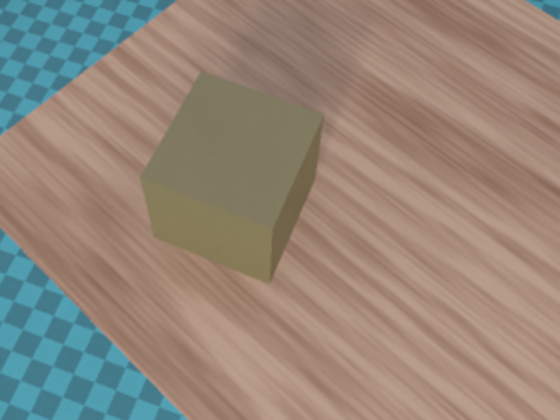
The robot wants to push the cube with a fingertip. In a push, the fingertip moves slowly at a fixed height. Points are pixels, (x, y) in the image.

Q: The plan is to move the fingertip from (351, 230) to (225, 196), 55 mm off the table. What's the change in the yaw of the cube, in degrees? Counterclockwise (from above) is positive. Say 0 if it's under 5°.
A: -39
